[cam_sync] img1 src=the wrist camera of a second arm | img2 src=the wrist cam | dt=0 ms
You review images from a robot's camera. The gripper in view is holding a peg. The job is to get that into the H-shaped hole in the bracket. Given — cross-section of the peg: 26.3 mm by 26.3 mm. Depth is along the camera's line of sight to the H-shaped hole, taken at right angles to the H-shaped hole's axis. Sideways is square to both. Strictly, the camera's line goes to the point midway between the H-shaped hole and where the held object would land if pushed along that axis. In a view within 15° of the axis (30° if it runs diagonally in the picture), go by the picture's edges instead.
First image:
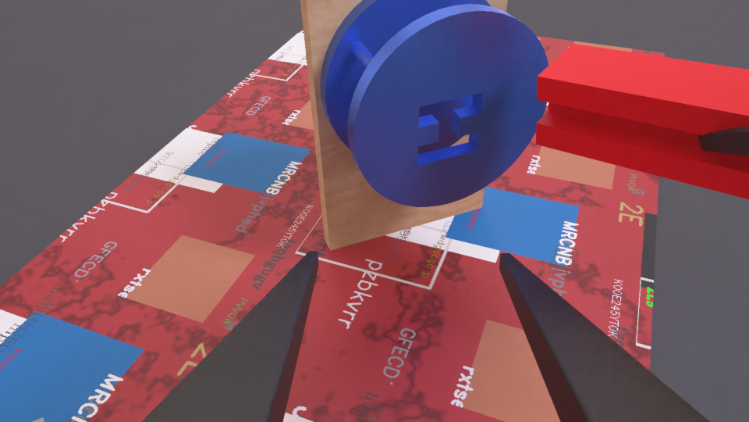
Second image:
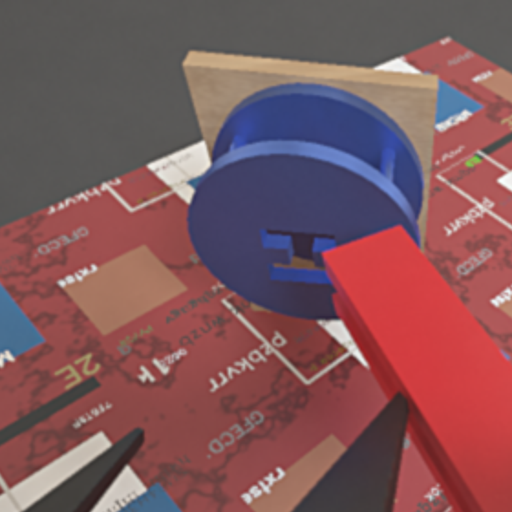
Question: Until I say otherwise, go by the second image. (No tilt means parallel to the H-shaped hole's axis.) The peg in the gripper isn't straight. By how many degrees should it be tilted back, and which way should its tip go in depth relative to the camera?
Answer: 13°, tip toward the camera
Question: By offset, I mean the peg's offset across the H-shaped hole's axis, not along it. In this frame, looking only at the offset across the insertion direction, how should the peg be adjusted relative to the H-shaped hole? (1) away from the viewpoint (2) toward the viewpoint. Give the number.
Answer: 1
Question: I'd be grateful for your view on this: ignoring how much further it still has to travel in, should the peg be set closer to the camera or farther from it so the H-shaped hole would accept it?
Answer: farther
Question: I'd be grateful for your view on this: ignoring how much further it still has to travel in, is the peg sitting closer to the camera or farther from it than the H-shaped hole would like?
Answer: closer
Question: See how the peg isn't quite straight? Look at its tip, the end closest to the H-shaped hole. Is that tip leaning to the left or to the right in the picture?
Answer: Left
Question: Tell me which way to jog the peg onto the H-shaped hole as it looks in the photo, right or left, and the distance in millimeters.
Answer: Left, 23.0 millimeters
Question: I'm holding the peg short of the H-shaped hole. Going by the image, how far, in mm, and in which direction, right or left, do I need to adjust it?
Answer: 23.0 mm, left
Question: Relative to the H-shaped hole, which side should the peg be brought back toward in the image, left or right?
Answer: Left
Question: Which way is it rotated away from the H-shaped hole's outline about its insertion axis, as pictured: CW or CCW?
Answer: CCW
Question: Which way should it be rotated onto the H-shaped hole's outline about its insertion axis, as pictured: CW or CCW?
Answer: CW
